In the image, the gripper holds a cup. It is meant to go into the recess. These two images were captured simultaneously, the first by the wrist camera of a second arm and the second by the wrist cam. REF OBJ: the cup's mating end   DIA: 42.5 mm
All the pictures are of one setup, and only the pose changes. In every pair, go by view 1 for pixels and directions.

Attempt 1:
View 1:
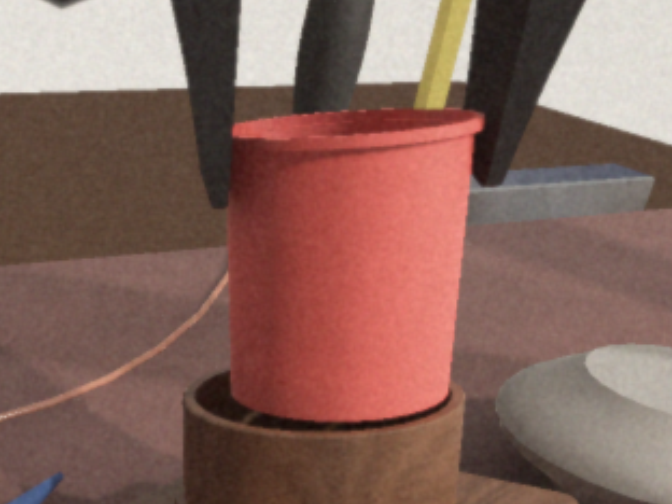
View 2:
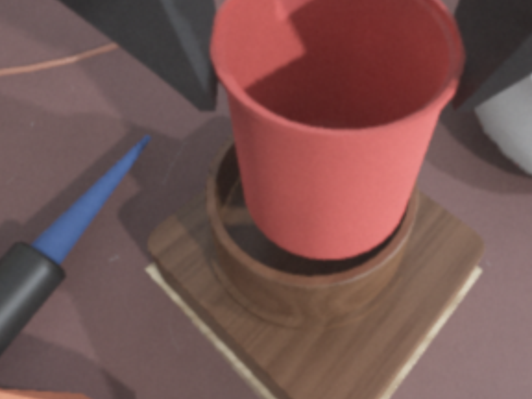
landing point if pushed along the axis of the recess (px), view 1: [336, 391]

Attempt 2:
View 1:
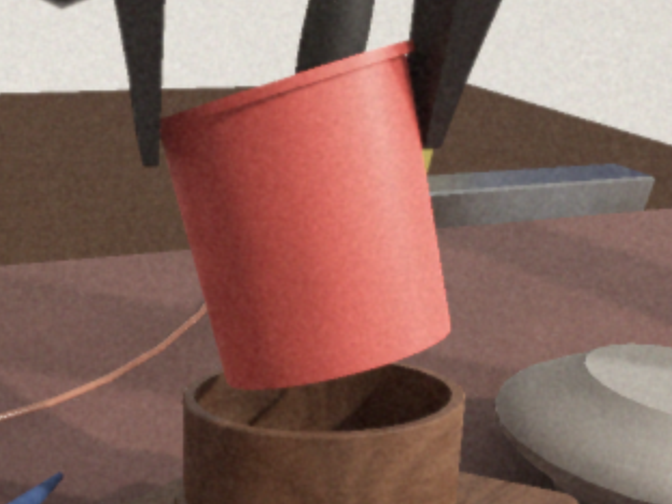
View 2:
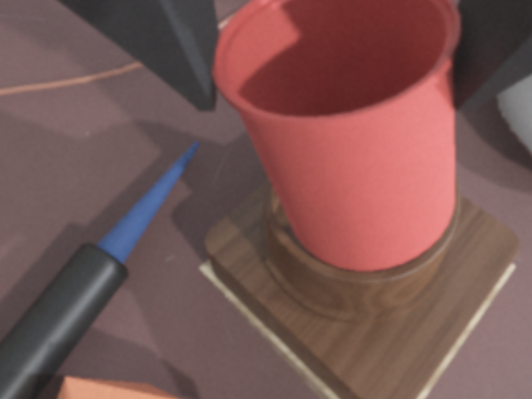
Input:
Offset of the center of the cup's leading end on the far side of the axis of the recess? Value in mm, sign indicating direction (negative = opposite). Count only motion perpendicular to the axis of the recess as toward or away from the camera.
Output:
-9
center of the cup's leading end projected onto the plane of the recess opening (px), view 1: [332, 405]

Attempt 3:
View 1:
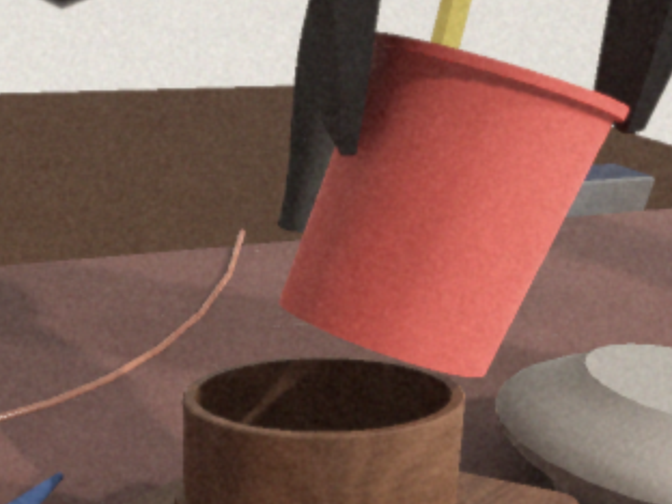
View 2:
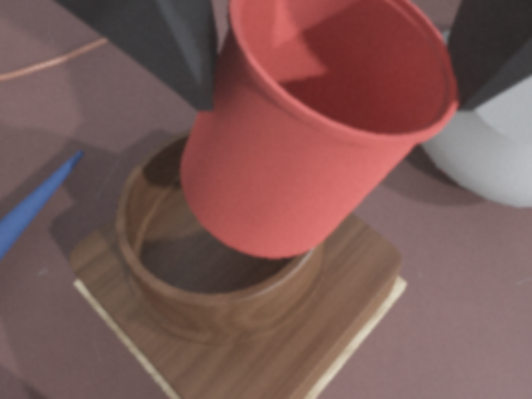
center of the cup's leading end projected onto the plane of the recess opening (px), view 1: [376, 388]

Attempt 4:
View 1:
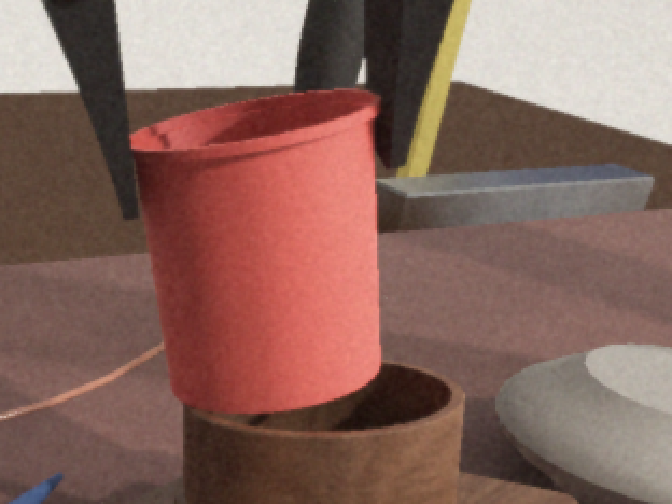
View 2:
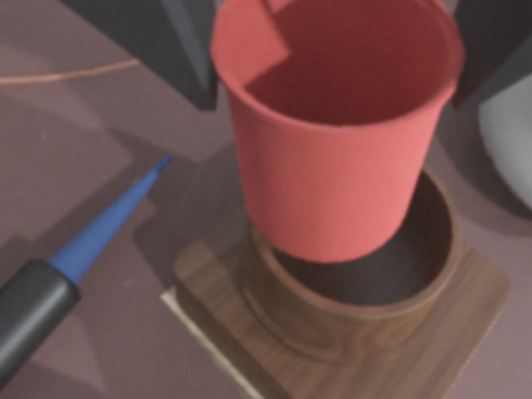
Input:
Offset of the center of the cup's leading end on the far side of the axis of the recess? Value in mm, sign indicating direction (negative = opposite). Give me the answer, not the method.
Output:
4
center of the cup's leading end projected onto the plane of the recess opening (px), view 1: [272, 386]

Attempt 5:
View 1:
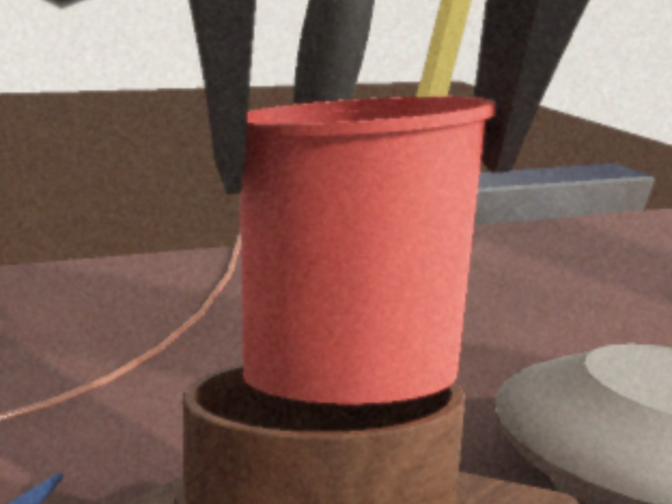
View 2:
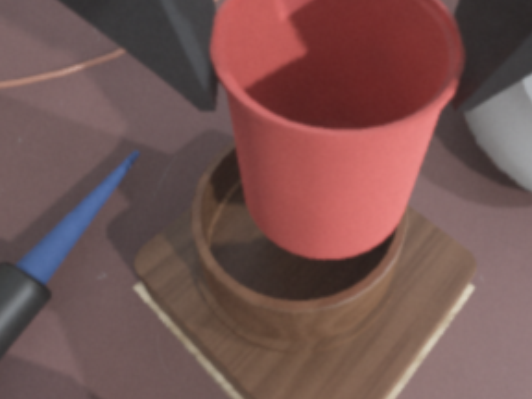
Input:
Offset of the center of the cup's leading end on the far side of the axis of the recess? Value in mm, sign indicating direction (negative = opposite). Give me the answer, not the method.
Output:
6
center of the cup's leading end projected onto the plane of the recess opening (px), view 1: [346, 383]

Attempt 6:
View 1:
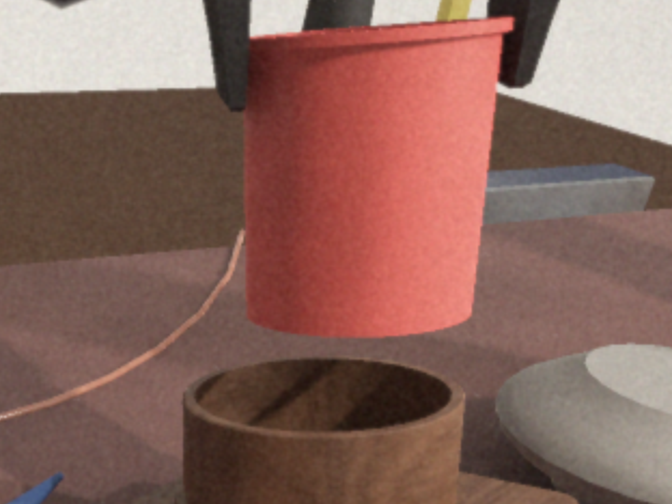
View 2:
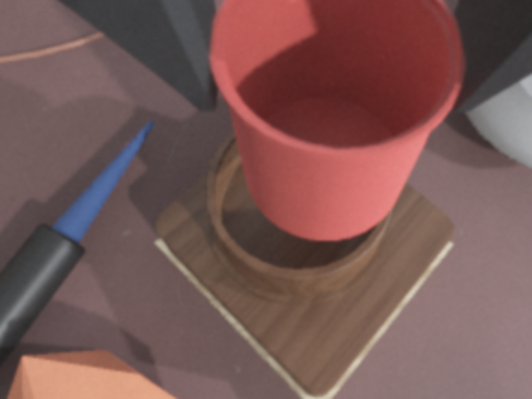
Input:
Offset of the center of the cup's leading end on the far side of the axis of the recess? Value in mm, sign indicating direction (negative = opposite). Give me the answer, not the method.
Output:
0
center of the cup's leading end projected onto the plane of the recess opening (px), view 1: [351, 392]
